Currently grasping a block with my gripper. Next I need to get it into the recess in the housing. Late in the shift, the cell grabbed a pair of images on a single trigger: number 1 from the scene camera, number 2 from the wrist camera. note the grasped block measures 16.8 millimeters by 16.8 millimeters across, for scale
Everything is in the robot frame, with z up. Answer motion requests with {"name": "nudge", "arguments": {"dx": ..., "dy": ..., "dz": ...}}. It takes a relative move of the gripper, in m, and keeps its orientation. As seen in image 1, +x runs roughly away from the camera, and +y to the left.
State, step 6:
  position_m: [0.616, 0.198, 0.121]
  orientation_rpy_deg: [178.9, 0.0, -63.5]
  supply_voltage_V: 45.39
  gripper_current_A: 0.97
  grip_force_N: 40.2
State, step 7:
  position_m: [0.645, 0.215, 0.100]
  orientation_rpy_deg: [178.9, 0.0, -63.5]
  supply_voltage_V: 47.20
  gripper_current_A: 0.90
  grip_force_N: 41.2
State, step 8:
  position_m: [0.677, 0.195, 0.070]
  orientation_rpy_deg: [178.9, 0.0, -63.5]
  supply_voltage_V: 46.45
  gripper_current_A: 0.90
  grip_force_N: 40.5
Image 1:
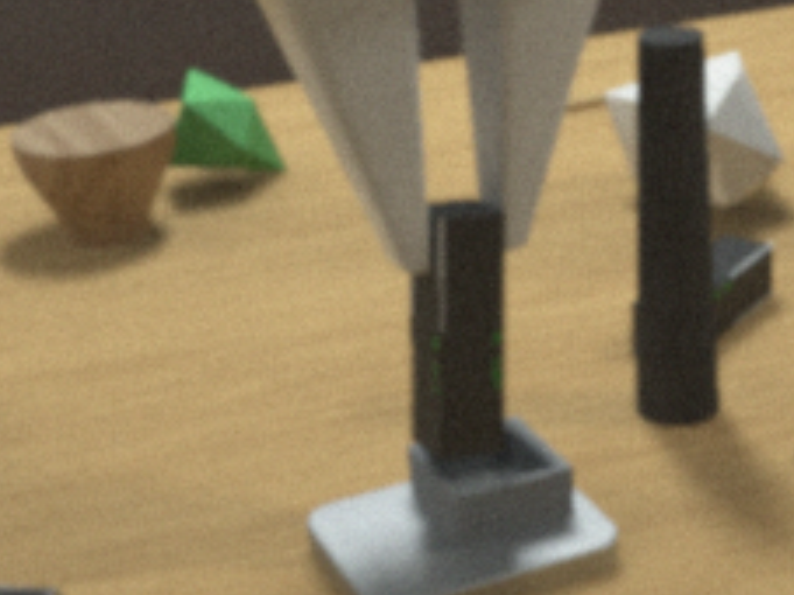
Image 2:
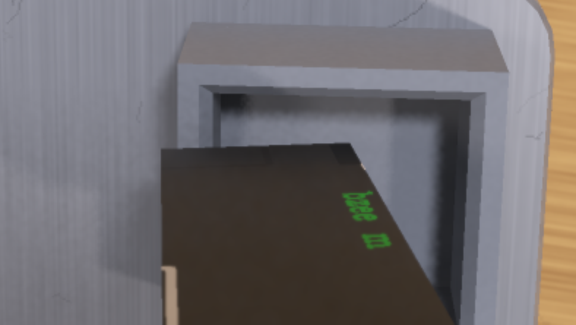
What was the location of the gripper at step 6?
[0.616, 0.198, 0.121]

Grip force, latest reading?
40.5 N
